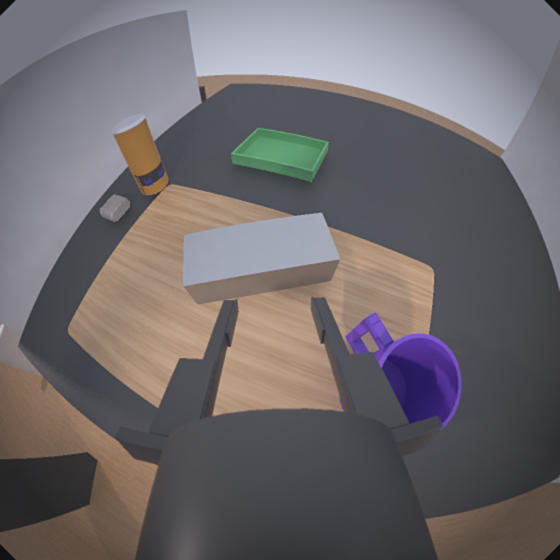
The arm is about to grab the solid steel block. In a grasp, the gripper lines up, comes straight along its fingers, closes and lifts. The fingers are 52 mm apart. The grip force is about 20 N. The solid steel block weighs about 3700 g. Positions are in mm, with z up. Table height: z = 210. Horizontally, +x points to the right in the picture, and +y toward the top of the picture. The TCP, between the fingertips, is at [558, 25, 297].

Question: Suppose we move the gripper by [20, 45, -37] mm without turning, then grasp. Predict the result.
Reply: The fingers miss it, and close on air.

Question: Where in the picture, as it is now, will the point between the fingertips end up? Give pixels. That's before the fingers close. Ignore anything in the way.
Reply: [296, 274]

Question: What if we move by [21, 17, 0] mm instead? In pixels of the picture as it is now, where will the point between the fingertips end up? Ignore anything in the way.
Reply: [302, 283]

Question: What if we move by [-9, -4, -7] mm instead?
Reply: [262, 312]

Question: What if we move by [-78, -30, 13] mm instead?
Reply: [159, 336]

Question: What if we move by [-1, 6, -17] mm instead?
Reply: [273, 305]

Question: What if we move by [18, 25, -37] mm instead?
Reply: [295, 294]

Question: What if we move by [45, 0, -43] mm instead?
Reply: [326, 322]

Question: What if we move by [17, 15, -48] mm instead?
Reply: [293, 307]

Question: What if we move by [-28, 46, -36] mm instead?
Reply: [245, 272]
